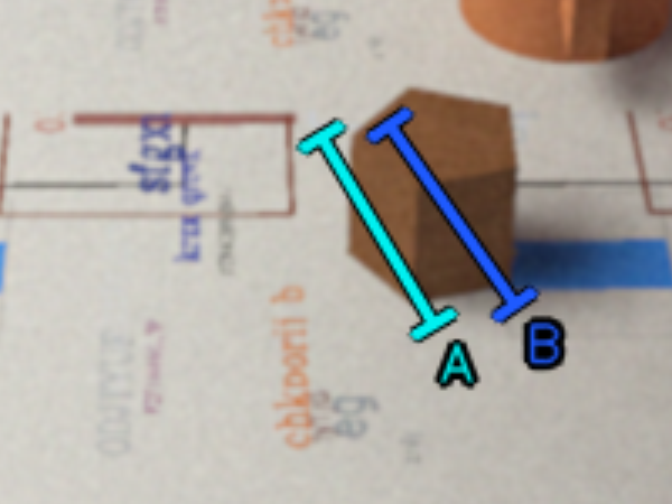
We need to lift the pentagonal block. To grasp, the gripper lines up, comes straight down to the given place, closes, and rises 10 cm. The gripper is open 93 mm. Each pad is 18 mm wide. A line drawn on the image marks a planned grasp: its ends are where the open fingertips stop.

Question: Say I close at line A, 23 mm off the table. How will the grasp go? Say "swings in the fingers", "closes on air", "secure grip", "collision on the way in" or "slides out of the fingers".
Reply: slides out of the fingers
